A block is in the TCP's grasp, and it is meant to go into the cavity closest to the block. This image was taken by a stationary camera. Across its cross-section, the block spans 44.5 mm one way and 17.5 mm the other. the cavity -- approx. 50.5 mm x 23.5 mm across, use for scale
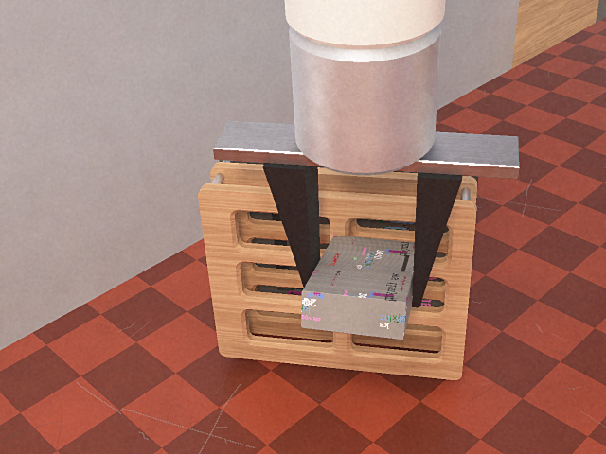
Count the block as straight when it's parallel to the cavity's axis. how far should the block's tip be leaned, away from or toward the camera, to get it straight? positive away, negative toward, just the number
-15.0°
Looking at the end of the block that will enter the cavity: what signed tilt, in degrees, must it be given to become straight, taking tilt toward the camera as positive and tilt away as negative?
15.0°
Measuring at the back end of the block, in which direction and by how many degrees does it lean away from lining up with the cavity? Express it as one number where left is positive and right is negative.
+3.6°
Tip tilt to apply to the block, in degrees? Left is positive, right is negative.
+3.6°
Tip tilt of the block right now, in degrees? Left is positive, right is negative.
-3.6°
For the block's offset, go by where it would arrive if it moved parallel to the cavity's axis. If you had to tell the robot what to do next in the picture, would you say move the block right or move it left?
I'd say move it right.
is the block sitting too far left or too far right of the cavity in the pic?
too far left
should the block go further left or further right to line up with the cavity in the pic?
further right
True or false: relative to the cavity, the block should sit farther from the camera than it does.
False
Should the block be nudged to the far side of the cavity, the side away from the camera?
No
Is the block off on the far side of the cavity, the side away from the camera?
Yes
